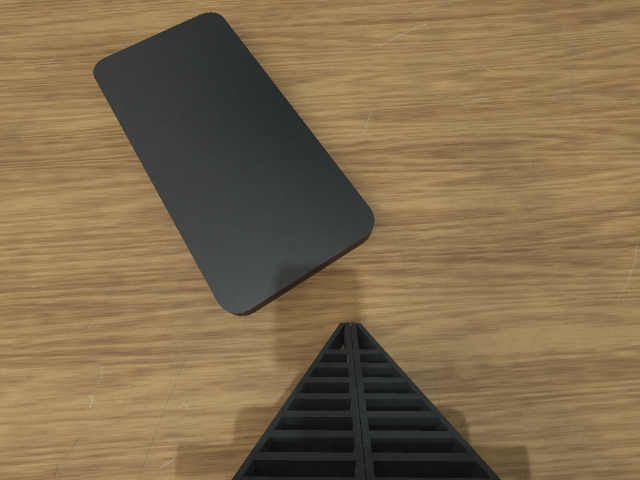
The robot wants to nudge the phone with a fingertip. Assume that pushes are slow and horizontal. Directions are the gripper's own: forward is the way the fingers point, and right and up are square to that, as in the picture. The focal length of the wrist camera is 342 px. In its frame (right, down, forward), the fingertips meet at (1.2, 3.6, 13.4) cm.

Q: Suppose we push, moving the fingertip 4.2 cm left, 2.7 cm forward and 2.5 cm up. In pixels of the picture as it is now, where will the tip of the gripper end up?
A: (248, 244)

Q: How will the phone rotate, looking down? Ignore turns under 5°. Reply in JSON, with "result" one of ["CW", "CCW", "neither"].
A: {"result": "CW"}
